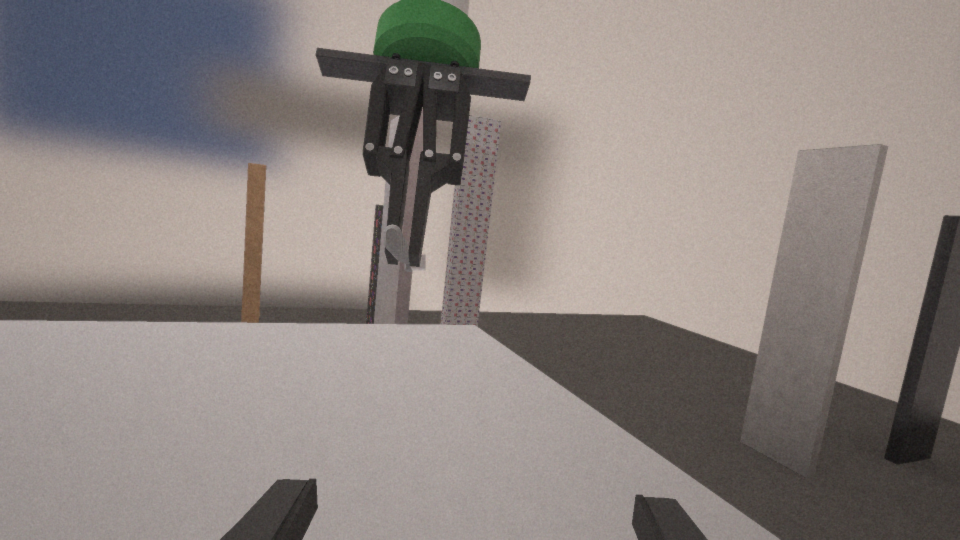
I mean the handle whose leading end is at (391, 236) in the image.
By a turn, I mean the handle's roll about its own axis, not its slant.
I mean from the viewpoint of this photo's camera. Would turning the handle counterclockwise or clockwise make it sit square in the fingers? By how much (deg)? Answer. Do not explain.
Clockwise, 4°

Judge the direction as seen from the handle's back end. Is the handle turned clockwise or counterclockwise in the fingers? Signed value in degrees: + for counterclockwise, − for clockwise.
-4

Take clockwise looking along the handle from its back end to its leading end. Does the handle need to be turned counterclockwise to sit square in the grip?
Yes

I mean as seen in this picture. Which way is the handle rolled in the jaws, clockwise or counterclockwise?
Counterclockwise
